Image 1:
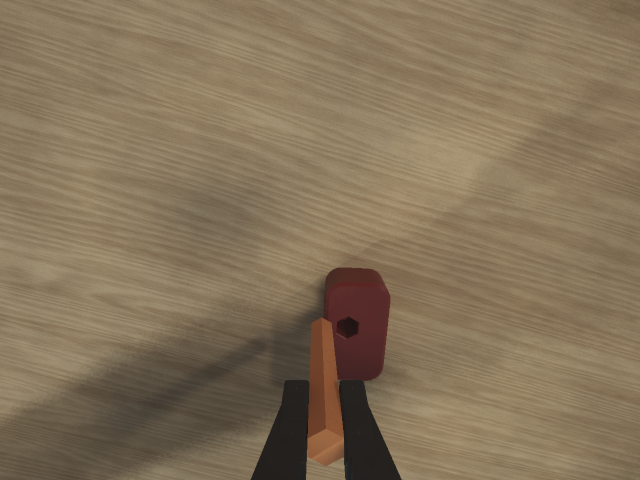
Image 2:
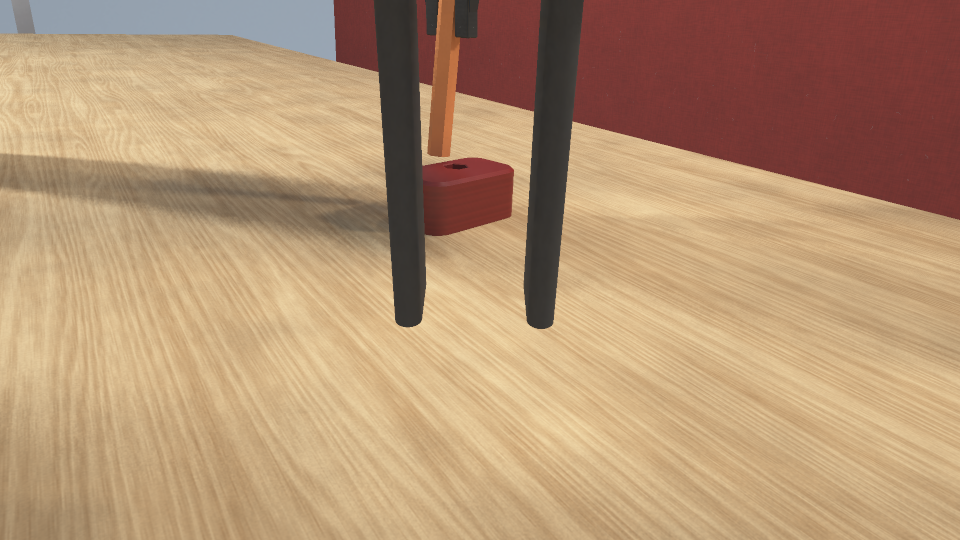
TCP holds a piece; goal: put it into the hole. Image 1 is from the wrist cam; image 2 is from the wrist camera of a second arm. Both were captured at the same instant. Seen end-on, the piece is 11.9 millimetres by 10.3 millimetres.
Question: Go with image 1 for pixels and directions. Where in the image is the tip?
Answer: [321, 328]

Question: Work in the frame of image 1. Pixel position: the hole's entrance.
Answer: [347, 328]

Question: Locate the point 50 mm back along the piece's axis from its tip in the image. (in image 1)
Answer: [323, 382]

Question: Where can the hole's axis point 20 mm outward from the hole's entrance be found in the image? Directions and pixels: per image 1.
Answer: [350, 349]

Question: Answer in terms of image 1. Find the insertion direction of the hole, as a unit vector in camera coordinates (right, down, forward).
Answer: [0.00, -0.25, 0.97]

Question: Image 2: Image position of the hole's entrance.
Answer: [455, 166]

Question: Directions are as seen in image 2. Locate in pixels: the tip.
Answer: [438, 155]

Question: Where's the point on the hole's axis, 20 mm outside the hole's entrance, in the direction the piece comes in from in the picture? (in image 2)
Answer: [456, 125]

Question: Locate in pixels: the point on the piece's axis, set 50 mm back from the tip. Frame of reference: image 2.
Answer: [447, 51]

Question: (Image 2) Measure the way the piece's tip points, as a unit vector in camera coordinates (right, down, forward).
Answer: [-0.10, 0.94, 0.31]

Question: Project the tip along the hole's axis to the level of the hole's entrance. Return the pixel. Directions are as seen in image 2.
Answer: [438, 160]

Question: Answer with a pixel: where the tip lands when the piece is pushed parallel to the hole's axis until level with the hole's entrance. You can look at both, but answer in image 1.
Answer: [321, 325]

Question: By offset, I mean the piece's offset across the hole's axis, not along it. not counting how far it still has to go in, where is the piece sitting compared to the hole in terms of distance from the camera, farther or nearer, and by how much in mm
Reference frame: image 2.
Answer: farther, 10.5 mm

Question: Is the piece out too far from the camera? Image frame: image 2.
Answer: Yes

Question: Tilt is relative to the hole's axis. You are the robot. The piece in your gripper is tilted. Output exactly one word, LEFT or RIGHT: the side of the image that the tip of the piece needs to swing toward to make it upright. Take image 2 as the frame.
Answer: RIGHT

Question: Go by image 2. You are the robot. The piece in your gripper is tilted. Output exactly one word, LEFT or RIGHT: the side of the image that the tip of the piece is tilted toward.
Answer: LEFT

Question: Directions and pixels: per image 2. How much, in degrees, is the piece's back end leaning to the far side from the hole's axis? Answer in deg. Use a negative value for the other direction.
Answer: +3.4

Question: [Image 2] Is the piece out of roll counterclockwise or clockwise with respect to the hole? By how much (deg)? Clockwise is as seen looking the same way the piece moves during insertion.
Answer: Counterclockwise, 2.9°
